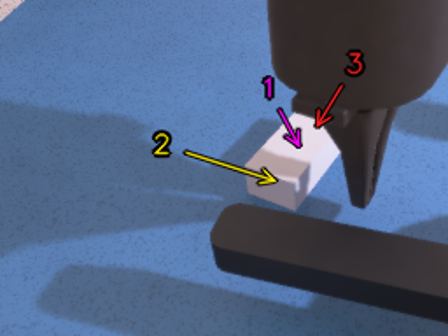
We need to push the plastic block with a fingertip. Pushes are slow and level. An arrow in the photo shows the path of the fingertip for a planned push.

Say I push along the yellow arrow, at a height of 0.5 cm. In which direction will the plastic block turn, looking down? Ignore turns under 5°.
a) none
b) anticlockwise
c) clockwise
b
